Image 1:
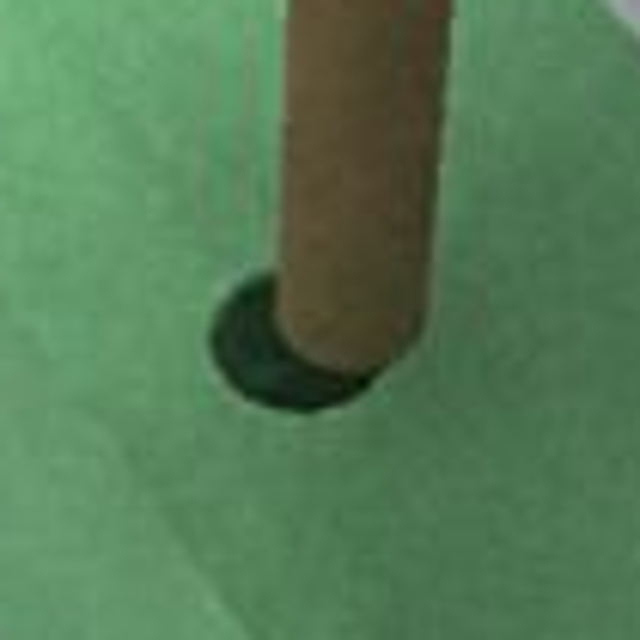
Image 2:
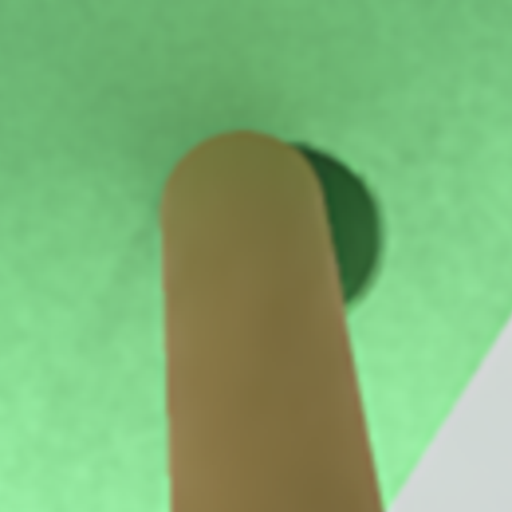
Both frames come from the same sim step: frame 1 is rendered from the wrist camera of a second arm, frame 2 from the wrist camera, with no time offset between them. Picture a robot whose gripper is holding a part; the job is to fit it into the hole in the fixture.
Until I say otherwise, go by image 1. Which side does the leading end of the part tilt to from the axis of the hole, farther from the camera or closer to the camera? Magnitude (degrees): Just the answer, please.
1 degree closer
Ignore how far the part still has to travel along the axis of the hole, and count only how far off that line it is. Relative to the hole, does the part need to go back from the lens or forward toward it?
Forward toward the lens, 1 mm.
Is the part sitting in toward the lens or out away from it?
out
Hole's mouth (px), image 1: x=300, y=338
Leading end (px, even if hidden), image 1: x=351, y=317
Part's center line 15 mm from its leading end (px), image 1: x=361, y=145
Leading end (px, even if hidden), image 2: x=241, y=209
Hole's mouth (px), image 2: x=288, y=241
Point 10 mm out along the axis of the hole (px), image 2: x=302, y=307
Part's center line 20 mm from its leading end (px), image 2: x=256, y=346
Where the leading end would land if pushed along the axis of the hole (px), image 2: x=240, y=207
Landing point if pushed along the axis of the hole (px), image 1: x=351, y=319
